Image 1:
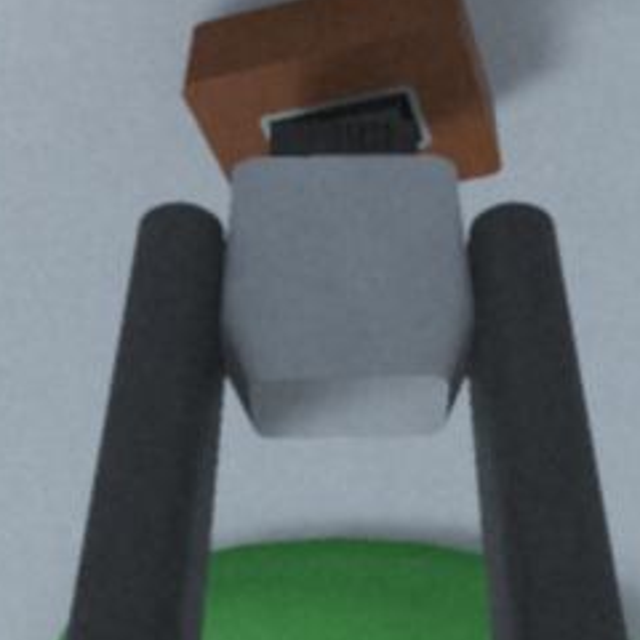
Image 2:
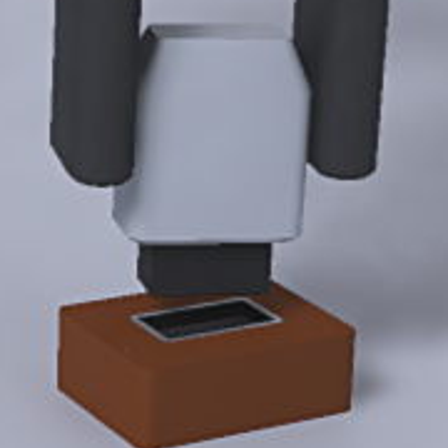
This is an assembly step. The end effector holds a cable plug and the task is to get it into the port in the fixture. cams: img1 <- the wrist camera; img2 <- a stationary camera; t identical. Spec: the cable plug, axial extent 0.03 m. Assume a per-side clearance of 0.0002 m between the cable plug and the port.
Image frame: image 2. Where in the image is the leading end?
(202, 286)
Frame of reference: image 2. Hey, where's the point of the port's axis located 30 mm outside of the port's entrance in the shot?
(218, 66)
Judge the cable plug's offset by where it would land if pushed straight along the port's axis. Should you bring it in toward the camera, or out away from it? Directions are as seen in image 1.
Out away from it
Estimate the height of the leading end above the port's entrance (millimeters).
3.5
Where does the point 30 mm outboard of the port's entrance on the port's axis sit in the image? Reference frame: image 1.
(343, 385)
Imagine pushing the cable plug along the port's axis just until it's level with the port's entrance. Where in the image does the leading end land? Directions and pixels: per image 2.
(201, 315)
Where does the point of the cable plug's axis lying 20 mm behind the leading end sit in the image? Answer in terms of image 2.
(213, 118)
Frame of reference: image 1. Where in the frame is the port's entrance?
(346, 131)
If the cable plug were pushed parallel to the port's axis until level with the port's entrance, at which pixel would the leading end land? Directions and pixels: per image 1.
(343, 121)
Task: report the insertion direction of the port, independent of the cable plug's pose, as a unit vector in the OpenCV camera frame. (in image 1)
[0.01, -0.64, 0.77]
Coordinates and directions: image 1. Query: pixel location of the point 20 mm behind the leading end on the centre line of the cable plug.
(346, 306)
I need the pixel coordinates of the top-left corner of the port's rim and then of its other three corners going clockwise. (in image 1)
(266, 121), (406, 90), (424, 141), (289, 169)
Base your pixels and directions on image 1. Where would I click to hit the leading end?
(343, 145)
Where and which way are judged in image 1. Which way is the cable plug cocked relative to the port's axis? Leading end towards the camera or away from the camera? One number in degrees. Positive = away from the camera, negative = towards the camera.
1
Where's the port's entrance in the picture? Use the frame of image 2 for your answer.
(206, 319)
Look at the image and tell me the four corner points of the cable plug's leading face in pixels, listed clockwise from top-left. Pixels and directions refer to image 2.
(136, 278), (253, 276), (269, 295), (149, 297)
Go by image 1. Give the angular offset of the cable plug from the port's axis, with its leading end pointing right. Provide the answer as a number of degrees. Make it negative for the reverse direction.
-1
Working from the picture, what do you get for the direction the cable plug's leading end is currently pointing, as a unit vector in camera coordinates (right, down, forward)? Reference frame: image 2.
[-0.05, 0.97, 0.23]
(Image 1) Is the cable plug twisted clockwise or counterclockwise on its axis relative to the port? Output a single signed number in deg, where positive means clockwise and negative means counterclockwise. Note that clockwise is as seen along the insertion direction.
17
